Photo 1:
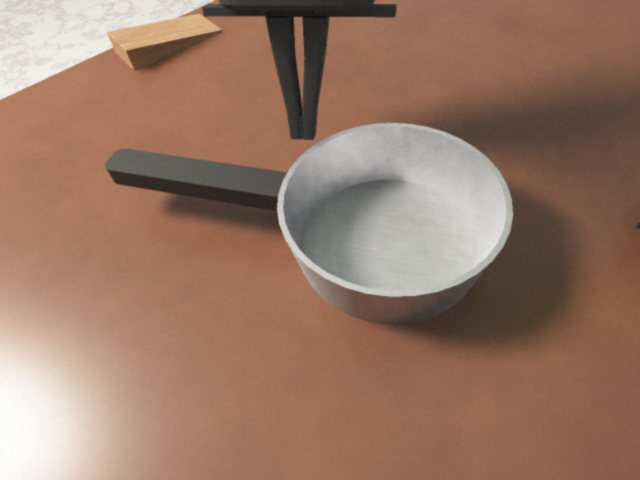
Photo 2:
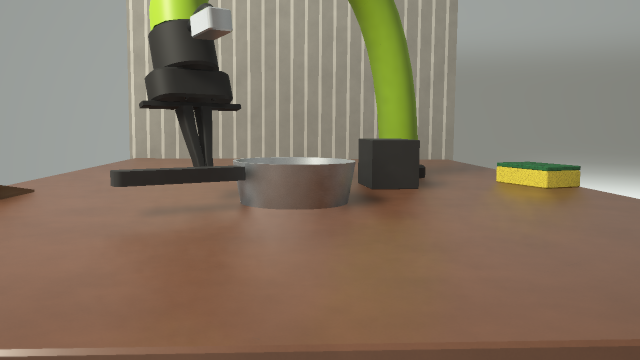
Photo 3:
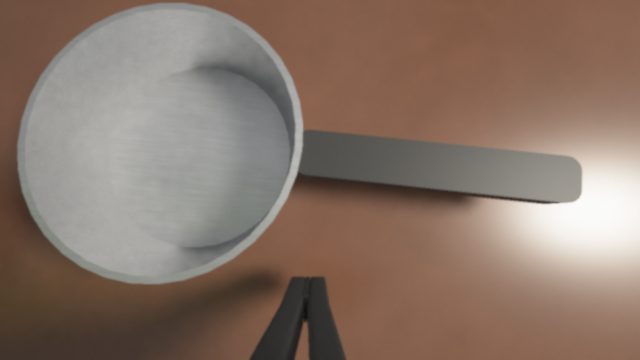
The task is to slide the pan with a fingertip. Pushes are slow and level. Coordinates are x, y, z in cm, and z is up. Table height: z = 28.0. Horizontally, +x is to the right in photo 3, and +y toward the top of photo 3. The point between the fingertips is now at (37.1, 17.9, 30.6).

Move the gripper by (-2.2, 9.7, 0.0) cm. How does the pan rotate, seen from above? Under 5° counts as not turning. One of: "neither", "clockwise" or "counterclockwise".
counterclockwise

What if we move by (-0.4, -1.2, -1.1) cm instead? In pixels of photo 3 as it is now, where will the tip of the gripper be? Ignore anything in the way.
(301, 306)

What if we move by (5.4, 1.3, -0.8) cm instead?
(410, 259)
